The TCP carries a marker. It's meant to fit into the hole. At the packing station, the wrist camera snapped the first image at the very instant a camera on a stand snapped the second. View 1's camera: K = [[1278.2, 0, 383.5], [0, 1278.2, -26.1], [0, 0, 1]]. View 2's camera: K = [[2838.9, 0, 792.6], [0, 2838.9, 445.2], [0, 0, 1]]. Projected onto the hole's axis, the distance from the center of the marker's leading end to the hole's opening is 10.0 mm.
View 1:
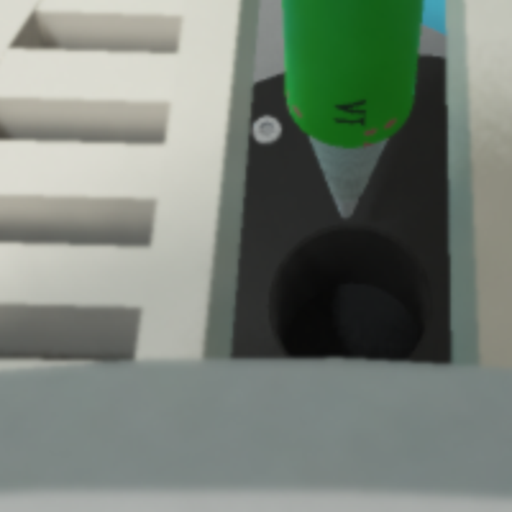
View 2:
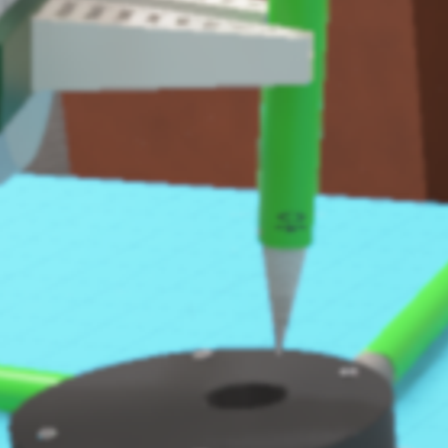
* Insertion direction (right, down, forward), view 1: [-0.01, 0.49, 0.87]
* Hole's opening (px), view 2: (246, 395)
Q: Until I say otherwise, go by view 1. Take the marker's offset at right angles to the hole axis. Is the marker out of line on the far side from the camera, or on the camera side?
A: On the far side from the camera, 8.5 mm.
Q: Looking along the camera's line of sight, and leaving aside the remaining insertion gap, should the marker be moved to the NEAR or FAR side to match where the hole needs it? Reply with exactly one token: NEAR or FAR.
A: NEAR
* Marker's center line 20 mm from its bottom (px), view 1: (348, 131)
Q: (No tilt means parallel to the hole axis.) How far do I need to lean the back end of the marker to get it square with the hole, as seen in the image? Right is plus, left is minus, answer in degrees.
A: -2°
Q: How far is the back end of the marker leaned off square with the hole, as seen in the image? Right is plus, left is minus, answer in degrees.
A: 2°
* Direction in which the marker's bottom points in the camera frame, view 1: [-0.04, 0.61, 0.80]
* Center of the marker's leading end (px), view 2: (278, 353)
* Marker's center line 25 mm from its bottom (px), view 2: (284, 253)
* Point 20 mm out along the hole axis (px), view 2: (239, 315)
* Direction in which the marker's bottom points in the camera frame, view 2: [-0.11, 0.92, 0.36]
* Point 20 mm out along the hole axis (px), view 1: (348, 256)
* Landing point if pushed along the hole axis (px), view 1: (347, 238)
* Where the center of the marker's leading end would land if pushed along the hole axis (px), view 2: (282, 392)
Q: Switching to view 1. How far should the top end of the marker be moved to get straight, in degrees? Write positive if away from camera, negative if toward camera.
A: -8°
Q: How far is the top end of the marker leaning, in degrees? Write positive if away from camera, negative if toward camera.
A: +8°
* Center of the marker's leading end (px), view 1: (346, 213)
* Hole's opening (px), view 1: (350, 302)
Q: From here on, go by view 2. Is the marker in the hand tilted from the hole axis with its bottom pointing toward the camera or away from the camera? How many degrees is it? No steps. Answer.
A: 3° away
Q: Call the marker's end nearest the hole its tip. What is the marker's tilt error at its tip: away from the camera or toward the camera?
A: The tip is off by 3° away from the camera.
